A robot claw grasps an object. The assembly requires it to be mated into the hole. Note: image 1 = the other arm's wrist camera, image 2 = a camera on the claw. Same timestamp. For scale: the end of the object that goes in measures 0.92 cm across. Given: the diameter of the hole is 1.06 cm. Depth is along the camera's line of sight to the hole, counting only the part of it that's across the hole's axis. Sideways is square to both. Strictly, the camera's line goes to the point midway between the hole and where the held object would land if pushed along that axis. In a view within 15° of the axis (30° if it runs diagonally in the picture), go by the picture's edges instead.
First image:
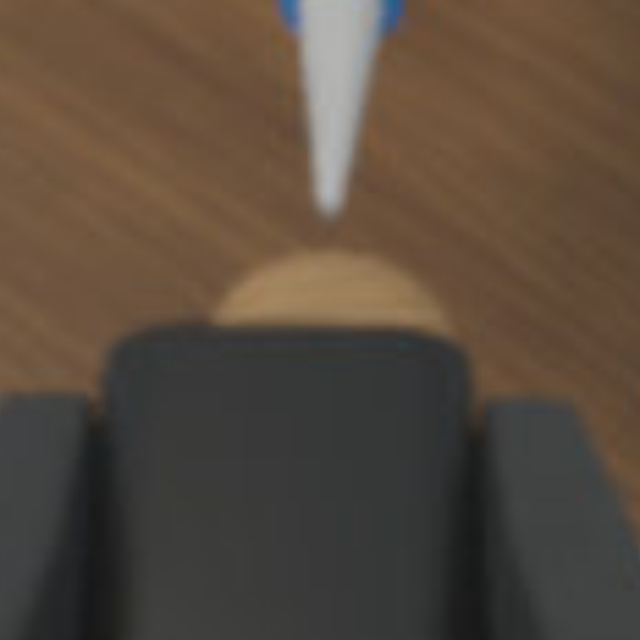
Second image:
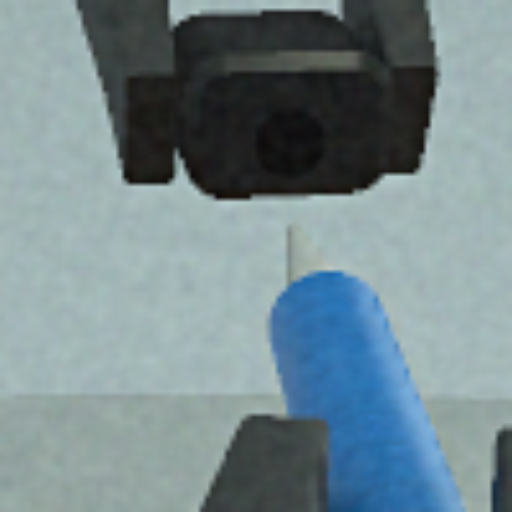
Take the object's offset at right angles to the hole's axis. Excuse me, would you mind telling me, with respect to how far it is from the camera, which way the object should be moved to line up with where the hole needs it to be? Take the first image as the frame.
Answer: Nearer the camera

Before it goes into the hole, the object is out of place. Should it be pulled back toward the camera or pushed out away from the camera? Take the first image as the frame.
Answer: Pulled back

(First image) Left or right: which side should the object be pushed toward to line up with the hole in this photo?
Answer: left

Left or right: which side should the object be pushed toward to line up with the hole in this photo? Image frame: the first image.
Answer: left

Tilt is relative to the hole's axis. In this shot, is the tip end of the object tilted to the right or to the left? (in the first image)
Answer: It's tilted to the left.

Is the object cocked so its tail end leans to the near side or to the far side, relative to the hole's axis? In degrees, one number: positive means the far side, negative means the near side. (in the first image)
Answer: 1

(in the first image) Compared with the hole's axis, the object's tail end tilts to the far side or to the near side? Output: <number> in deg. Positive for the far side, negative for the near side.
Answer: 1
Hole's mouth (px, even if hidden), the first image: [288, 405]
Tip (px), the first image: [329, 209]
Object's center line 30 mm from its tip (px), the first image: [340, 17]
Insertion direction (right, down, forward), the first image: [-0.03, 0.87, -0.49]
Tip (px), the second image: [294, 229]
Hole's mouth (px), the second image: [290, 143]
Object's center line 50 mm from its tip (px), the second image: [347, 388]
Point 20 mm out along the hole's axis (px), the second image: [313, 183]
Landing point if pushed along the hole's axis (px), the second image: [264, 170]
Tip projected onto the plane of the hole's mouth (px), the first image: [331, 433]

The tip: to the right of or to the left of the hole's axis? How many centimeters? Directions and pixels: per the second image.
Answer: Left, 0.52 cm

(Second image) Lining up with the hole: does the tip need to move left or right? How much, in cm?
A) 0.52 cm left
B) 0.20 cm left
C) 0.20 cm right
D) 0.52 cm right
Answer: D

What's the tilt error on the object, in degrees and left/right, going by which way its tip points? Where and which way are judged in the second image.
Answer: 3° right
